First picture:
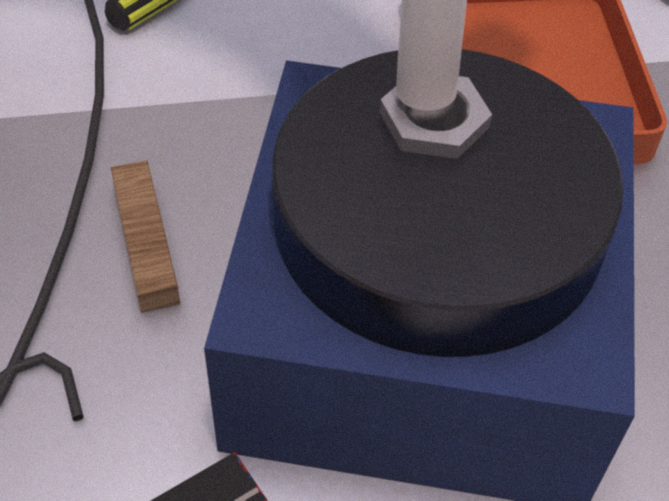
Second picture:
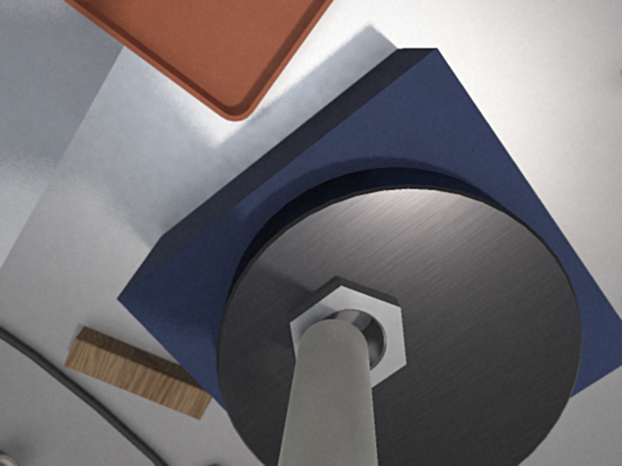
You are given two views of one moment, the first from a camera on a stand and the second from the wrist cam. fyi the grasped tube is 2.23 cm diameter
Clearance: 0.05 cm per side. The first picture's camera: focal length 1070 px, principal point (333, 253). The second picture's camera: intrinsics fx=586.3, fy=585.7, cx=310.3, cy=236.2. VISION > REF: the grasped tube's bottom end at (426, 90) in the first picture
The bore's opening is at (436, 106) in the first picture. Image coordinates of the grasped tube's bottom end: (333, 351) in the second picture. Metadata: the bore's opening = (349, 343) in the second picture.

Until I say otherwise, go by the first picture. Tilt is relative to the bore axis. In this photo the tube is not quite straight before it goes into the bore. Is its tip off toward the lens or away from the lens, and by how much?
Toward the lens, 5°
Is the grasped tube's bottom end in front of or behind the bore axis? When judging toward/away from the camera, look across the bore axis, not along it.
behind
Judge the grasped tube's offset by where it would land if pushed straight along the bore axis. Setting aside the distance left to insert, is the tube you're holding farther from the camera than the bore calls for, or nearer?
Farther
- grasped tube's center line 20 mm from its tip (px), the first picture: (430, 46)
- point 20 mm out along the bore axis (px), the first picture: (442, 66)
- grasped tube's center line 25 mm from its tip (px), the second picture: (331, 392)
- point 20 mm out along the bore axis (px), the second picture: (355, 376)
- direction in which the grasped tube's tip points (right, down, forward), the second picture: [0.06, -0.26, 0.96]
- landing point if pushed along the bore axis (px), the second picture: (332, 344)
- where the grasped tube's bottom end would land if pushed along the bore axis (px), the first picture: (425, 99)
